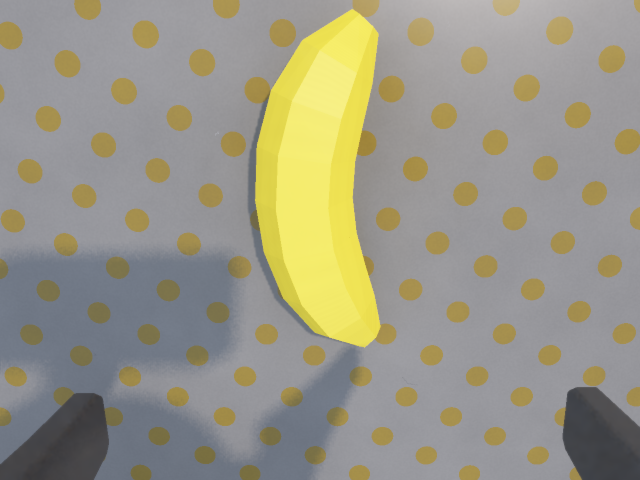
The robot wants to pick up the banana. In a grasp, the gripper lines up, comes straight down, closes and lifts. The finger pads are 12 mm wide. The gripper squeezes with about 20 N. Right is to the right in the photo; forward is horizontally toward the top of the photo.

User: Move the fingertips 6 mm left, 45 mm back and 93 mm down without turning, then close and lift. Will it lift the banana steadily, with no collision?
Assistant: No.

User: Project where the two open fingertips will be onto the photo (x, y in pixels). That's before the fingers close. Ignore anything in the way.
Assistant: [202, 373] and [421, 371]

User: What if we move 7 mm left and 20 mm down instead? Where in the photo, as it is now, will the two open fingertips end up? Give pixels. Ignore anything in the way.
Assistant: [105, 360] and [485, 355]

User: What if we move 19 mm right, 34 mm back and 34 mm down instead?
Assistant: [258, 462] and [573, 459]
